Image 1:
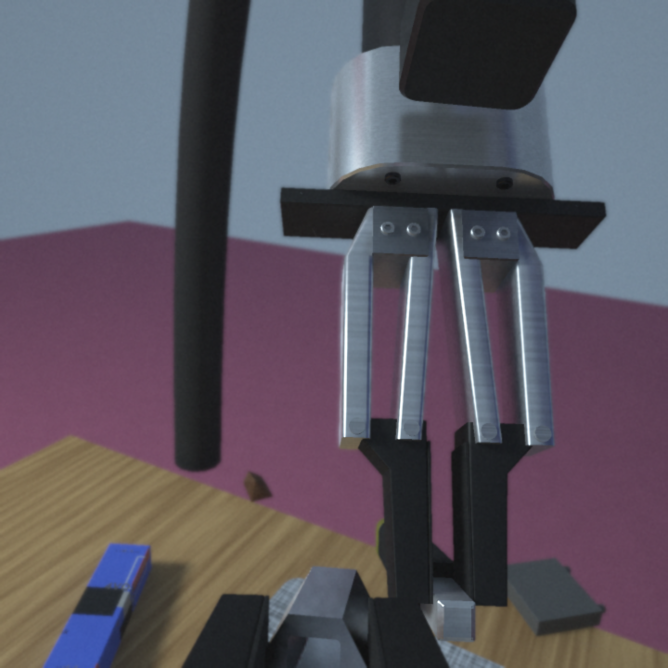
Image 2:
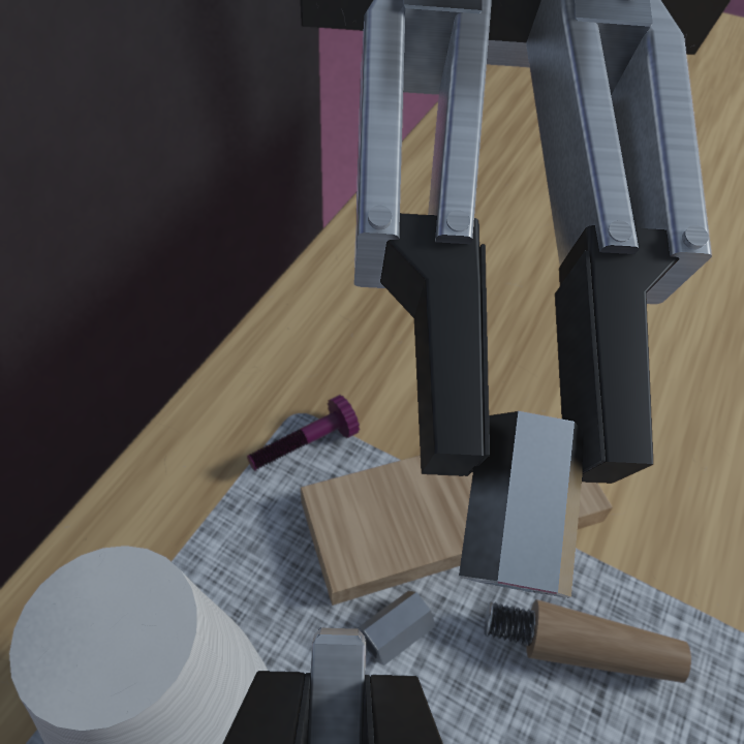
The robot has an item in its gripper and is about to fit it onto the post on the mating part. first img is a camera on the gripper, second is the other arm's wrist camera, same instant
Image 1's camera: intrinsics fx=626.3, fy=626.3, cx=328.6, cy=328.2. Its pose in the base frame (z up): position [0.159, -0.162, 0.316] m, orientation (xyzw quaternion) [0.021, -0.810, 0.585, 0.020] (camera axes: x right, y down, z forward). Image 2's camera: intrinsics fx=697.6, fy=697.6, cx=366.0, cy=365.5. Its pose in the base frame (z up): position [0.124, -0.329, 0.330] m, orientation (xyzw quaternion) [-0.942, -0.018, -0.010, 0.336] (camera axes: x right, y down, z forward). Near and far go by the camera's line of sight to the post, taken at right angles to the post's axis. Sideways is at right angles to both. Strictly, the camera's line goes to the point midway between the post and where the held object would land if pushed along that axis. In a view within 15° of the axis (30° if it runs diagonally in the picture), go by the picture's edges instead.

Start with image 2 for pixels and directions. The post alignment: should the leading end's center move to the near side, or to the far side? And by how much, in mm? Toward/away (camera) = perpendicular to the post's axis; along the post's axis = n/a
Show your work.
Image 2: leading end at (514,587), post at (339,631)
Image 1: leading end at (333,606), post at (457,622)
Let g be the gap along the axis, d the offset away from image 2's camera, and s the offset to the right in image 2
s ≈ 31.3 mm
In image 2 it looks 8.3 mm out along the axis: 0.99 g + 0.16 d - 0.02 s = 8.3
In image 1 it looks -20.8 mm across the axis (right is positive): -0.72 d - 0.69 s = -20.8
Solving: g = 9.2 mm, d = -1.1 mm
Answer: far side, 1.1 mm

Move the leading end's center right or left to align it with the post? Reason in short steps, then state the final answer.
Leading end at (514,587), post at (339,631)
Gap along the axis ≈ 9.3 mm
Pushed straight on, it lands at (514,642)
Its miss has a component of 175.6 px right
Scale that way ≈ 5.6 px/mm
Offset = 175.6 / 5.6 = 31.4 mm
Answer: left

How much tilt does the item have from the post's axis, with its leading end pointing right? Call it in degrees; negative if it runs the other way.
-8

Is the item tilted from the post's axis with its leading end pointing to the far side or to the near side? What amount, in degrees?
near side, 7°

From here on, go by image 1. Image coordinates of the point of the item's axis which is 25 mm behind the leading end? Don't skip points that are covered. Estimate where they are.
(317,653)

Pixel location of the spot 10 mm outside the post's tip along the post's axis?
(467,635)

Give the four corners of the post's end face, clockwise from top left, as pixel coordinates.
(441,605), (473,606), (473,640), (441,639)

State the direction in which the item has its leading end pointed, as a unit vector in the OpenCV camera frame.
[0.13, 0.07, 0.99]

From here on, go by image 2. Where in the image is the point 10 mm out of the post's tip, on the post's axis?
(342,574)

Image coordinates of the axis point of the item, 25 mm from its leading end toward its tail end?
(530,451)

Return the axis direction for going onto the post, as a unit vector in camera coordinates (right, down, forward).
[-0.04, 0.98, -0.20]

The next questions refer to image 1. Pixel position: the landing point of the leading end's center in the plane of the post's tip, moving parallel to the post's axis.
(332,596)

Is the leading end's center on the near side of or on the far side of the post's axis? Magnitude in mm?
near side, 18.3 mm

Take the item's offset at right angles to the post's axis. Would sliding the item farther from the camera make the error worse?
No
